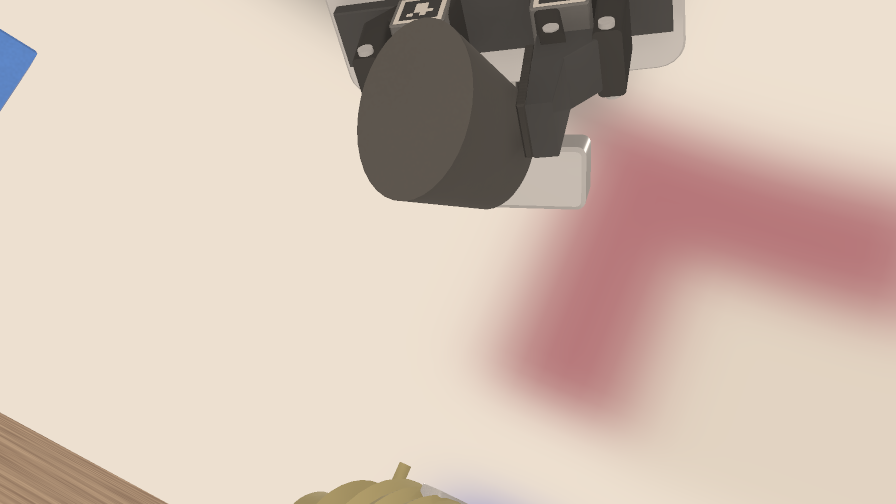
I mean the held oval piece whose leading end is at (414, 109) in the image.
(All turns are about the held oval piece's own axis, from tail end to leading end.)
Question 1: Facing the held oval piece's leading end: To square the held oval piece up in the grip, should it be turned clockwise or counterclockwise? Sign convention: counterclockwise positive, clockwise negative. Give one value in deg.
+17
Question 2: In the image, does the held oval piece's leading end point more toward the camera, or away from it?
Toward
